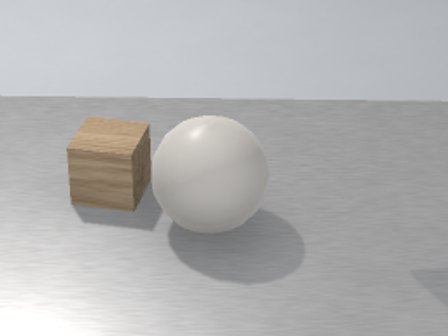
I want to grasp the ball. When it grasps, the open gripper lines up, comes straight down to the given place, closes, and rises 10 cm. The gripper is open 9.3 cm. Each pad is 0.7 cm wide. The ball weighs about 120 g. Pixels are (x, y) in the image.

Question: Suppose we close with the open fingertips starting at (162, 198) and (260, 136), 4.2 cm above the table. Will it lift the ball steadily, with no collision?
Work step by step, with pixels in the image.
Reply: Way in: clear.
The fingers overlap it by 3.0 cm from their tips.
Width at the pads: 6.9 cm
Once gripped, the pads press on it about 10° from head-on.
Weight: about 120 g
Center of mass: (210, 174), 0.3 cm horizontally from the middle of where it's gripped
The pads can hold that.
Answer: Yes.
